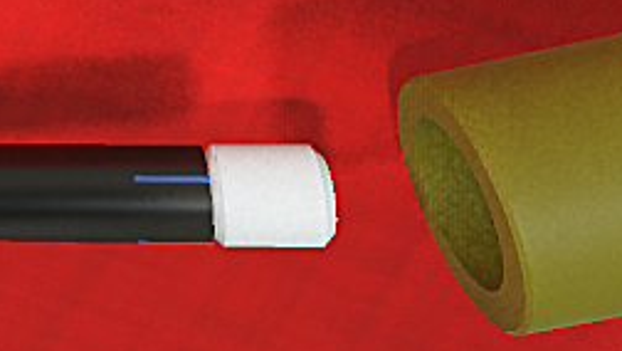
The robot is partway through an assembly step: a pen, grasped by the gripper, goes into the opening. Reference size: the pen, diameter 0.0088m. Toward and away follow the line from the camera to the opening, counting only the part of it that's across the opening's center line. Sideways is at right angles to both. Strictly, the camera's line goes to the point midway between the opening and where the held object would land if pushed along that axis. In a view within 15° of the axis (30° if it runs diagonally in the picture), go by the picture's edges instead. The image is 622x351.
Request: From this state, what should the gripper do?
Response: Tilt the pen's tail end 12° toward the bottom of the picture, pivoting on its leading end. Shift the pen 2.6 mm toward the bottom of the picture. Then push it straight in.
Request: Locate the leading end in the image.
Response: (326, 195)
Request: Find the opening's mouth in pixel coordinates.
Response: (455, 201)
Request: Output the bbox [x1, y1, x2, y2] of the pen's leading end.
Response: [316, 155, 336, 235]
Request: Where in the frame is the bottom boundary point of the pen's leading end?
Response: (332, 235)
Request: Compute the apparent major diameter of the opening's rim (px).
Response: 189 px
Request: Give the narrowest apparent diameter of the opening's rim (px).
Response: 53 px
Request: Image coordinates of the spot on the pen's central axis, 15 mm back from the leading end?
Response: (154, 193)
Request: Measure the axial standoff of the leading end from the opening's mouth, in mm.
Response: 11.1 mm
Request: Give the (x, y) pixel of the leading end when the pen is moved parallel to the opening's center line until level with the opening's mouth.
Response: (450, 169)
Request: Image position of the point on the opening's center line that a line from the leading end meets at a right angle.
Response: (331, 226)
